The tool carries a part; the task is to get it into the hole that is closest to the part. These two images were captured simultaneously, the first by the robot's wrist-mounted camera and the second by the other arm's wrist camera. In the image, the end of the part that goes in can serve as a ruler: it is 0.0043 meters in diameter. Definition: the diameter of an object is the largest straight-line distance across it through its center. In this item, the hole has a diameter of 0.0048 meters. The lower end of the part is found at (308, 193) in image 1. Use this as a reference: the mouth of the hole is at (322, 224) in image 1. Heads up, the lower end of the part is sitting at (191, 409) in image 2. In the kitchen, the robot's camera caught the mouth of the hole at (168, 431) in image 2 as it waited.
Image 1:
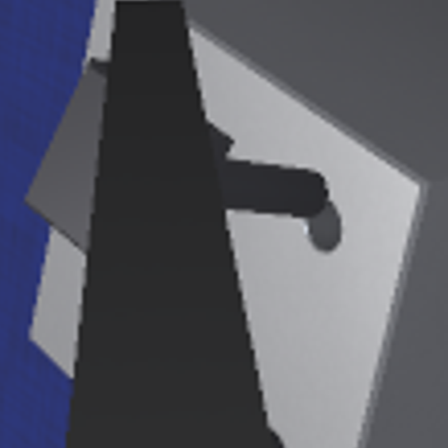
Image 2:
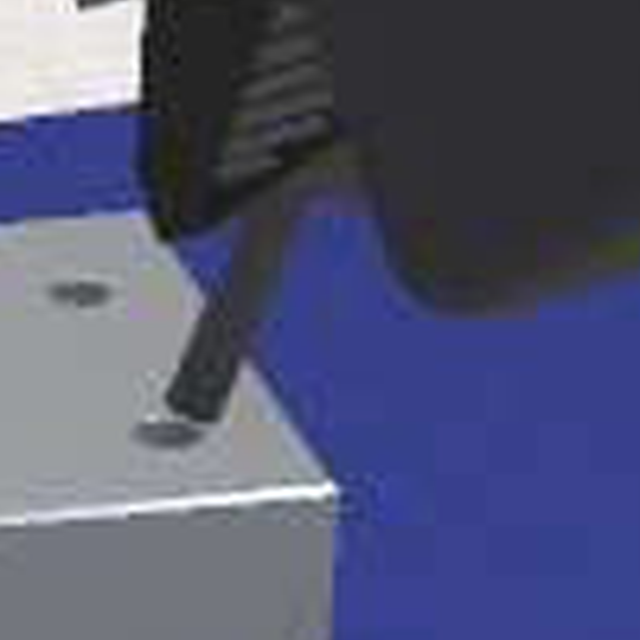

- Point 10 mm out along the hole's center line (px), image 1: (239, 243)
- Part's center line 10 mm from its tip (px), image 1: (241, 185)
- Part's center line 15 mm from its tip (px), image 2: (263, 239)
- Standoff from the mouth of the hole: 1 mm
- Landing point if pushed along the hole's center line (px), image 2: (191, 418)
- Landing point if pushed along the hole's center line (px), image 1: (315, 192)
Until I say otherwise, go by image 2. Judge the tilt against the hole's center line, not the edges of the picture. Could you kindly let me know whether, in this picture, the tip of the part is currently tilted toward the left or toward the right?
The tip is tilted toward the left.
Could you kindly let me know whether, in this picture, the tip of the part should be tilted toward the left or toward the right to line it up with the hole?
The tip should be tilted toward the right.
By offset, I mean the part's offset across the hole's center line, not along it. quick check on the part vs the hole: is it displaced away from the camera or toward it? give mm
away from the camera, 2 mm
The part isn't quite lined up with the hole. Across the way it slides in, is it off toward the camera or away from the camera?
away
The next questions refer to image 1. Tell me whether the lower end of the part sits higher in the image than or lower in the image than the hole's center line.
Higher
